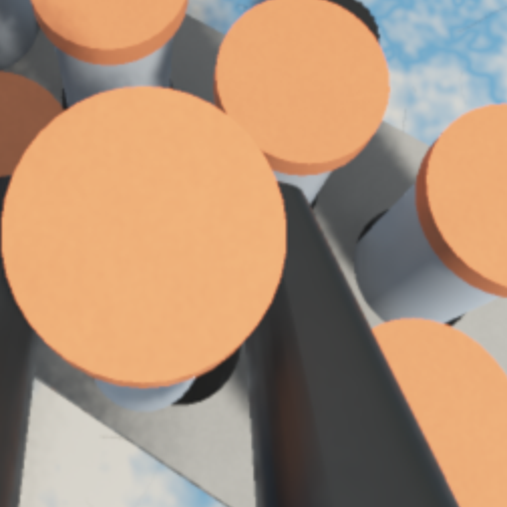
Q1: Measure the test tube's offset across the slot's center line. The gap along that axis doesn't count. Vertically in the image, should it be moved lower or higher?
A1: Higher
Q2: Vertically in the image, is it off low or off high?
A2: Low
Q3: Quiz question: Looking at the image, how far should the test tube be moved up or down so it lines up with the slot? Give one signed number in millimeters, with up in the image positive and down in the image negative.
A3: +1.9 mm
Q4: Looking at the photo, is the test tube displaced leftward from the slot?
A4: Yes
